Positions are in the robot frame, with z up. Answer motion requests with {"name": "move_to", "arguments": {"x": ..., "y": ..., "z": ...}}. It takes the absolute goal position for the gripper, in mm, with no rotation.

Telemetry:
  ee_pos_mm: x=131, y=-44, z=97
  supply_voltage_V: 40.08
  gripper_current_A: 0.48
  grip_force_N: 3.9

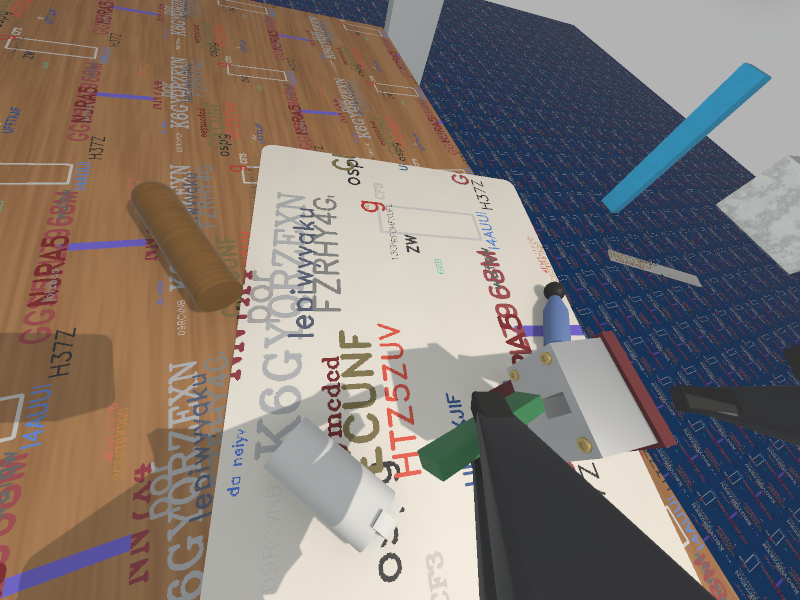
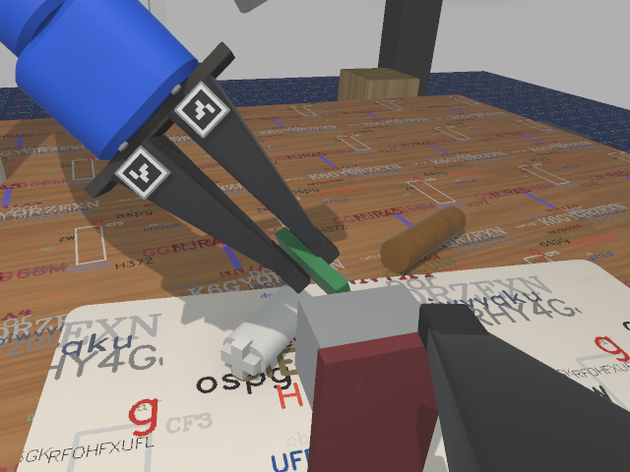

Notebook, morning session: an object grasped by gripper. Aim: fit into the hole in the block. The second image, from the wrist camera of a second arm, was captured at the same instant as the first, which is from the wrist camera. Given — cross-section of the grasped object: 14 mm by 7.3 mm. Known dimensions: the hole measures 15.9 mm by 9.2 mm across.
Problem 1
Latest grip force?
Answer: 3.9 N

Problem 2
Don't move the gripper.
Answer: {"name": "move_to", "arguments": {"x": 131, "y": -44, "z": 97}}
